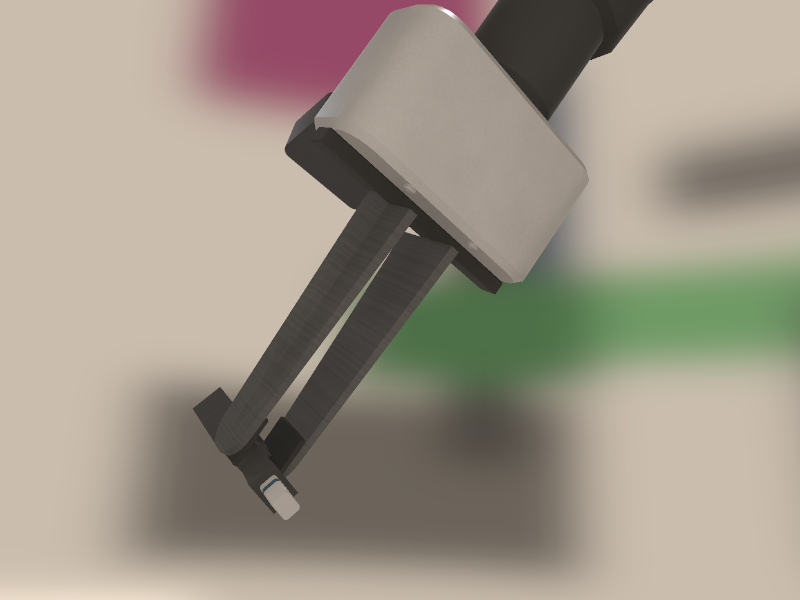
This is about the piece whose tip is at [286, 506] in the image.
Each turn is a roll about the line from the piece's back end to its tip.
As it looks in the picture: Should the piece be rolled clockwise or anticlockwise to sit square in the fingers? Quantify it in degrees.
19 degrees anticlockwise

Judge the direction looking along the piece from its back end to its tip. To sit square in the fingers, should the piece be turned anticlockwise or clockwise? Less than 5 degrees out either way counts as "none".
clockwise

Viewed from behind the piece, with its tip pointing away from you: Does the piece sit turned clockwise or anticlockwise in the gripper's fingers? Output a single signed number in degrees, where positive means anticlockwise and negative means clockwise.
+19

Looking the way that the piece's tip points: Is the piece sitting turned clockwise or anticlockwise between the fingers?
anticlockwise
